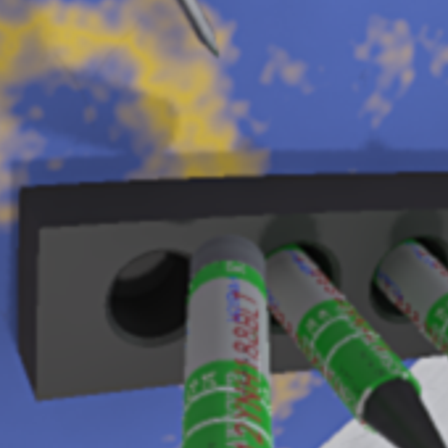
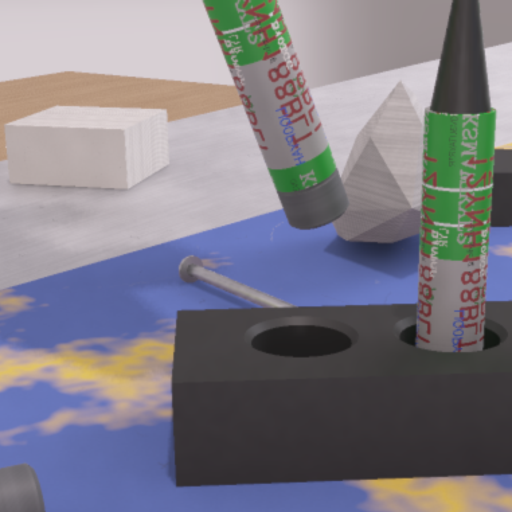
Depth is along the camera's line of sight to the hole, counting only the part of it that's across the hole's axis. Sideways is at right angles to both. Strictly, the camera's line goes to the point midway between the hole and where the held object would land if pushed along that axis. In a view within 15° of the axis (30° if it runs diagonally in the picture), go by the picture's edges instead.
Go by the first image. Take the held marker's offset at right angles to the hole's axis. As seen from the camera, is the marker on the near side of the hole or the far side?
near
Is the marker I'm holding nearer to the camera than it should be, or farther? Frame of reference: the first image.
It's nearer than it should be.
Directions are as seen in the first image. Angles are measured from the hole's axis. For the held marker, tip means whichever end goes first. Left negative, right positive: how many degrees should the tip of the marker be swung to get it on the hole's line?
-20°
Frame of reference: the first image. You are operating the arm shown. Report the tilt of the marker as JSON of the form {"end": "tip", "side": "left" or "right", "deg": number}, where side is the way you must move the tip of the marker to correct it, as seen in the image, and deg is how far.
{"end": "tip", "side": "left", "deg": 20}
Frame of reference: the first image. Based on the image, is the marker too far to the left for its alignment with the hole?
No
